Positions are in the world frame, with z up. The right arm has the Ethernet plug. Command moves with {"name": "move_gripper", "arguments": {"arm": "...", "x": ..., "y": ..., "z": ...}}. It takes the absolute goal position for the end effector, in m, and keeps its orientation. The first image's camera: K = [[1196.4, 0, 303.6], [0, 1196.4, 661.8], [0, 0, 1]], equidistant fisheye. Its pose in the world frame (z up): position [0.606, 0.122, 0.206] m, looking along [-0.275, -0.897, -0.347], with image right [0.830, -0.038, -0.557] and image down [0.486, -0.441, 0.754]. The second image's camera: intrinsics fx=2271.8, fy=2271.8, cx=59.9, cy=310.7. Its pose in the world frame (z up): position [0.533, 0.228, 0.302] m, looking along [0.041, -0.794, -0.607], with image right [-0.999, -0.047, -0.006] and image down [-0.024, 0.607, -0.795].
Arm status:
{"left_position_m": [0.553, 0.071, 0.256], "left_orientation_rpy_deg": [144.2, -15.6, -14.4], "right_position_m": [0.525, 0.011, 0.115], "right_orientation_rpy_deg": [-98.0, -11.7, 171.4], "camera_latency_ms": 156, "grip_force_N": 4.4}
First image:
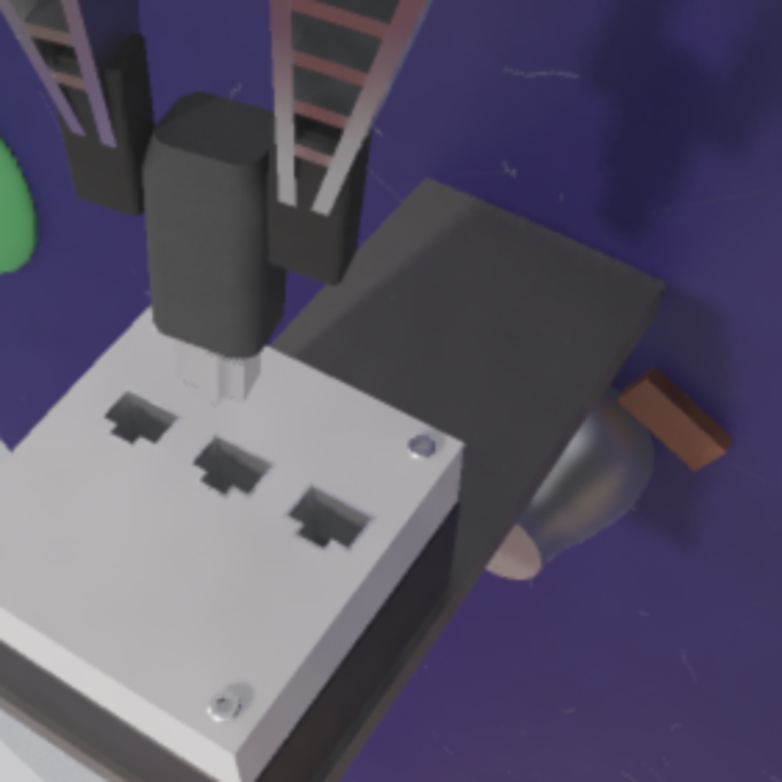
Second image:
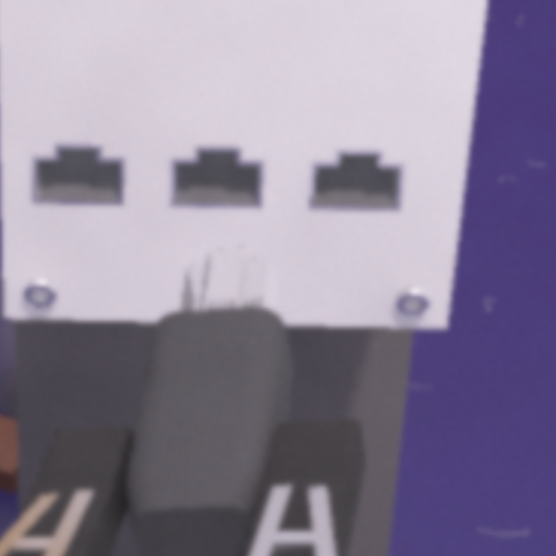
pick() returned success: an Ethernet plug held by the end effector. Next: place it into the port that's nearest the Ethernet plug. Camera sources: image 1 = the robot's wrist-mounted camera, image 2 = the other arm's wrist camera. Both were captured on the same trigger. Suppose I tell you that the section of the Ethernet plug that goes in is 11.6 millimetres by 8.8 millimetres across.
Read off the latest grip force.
4.4 N
